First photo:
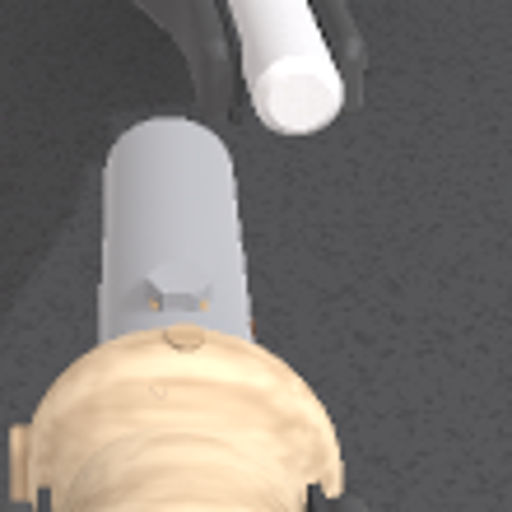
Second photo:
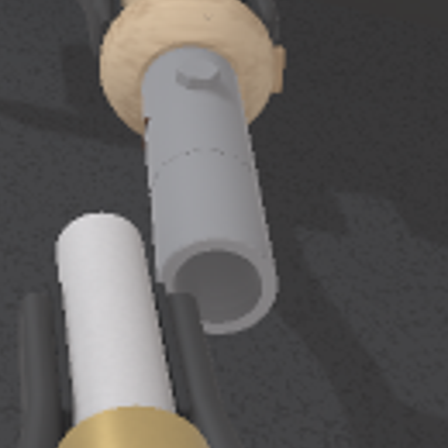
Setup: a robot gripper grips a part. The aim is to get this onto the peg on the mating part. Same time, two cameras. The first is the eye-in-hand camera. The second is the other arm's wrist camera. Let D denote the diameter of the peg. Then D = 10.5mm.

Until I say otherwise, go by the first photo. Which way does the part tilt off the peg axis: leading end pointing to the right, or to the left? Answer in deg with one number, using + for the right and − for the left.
+4
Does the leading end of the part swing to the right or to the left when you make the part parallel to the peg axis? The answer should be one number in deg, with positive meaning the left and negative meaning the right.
+4
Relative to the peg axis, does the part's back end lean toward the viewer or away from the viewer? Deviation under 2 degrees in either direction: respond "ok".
ok
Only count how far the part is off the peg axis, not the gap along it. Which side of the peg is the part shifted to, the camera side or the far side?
The far side, 3.6 mm.
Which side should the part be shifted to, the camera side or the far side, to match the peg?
The camera side, 3.6 mm.
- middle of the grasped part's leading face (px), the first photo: (168, 173)
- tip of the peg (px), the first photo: (300, 101)
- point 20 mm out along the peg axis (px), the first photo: (331, 185)
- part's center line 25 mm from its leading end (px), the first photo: (173, 288)
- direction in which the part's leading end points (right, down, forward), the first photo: [0.09, -0.34, 0.94]
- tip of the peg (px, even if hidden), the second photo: (98, 241)
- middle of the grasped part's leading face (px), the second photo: (217, 287)
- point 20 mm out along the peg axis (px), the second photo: (85, 150)
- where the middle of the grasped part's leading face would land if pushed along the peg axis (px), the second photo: (220, 297)
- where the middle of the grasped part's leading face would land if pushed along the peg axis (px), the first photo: (167, 165)
